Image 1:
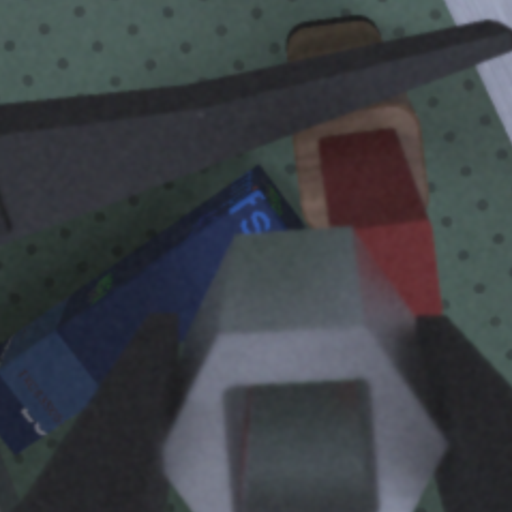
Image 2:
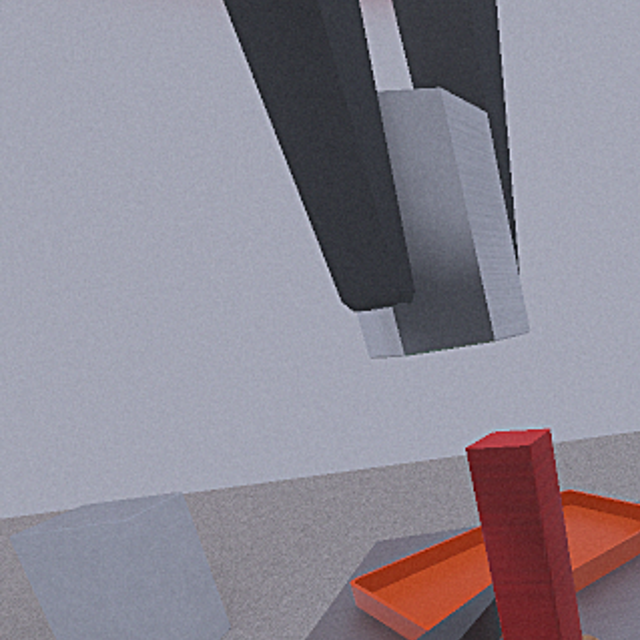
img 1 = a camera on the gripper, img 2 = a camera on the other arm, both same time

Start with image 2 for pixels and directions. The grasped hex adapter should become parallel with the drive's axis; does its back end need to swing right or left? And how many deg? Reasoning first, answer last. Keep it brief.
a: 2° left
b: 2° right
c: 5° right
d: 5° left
Leading end at [452, 345]
30 mm back along its center line: [403, 142]
If it were straight, that would be at [412, 141]
The difference has a component of 9.0 px left
At about 7.1 px/mm, that's 9.0 / 7.1 = 1.3 mm
Its back end leans asin(1.3 / 30) = 2° that way, so its leading end points right
=> b

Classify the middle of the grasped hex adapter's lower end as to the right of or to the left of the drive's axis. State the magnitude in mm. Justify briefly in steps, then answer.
Leading end at [452, 345], drive at [509, 438]
Gap along the axis ≈ 18.8 mm
Pushed straight on, it lands at [474, 454]
Its miss has a component of 37.7 px left
Scale that way ≈ 5.66 px/mm
Offset = 37.7 / 5.66 = 6.7 mm
=> 6.7 mm left

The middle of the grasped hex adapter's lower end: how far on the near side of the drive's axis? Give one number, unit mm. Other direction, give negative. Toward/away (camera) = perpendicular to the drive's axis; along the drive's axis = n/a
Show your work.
Image 2: leading end at [452, 345], drive at [509, 438]
Image 1: leading end at [300, 326], drive at [386, 275]
Let g be the gap along the axis, d the offset away from image 2's camera, and s the offset to the right in image 2
s ≈ -6.7 mm
In image 2 it looks 16.4 mm out along the axis: 0.98 g + 0.21 d + 0.01 s = 16.4
In image 1 it looks -10.6 mm across the axis (right is positive): 0.94 d + 0.35 s = -10.6
Solving: g = 18.7 mm, d = -8.8 mm
=> 8.8

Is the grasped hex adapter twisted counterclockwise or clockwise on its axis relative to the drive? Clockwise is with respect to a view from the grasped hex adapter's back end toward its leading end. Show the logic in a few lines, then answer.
Across its leading end, its midline runs from [395, 353] to [514, 337]
Matched to the drive, that would run from [393, 353] to [515, 336]
So it's rolled about 3° clockwise
=> clockwise
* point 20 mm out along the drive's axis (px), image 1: [401, 335]
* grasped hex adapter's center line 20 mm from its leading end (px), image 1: [301, 395]
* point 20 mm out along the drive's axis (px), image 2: [490, 331]
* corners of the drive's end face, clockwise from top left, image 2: [463, 449], [492, 431], [551, 428], [528, 445]
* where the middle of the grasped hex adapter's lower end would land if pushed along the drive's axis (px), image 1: [297, 270]
